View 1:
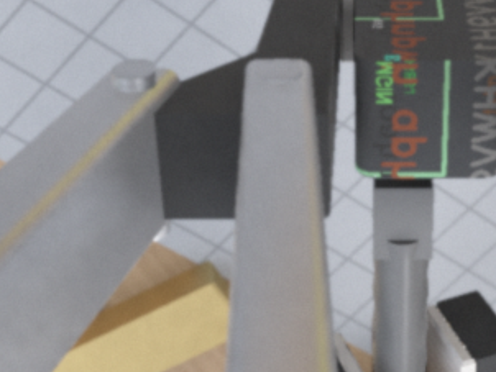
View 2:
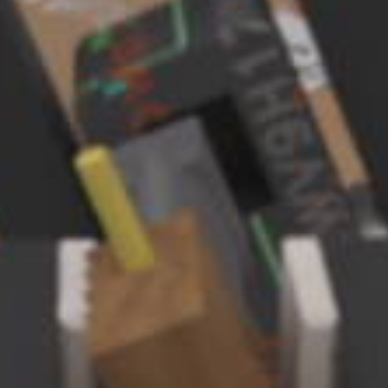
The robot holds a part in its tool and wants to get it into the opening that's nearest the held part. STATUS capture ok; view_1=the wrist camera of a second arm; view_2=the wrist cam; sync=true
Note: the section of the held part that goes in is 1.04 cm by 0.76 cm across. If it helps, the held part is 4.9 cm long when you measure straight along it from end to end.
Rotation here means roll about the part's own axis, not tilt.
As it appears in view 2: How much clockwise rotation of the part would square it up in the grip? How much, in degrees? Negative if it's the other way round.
23
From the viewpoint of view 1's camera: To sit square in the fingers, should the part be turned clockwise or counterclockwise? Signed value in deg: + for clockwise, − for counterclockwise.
-23
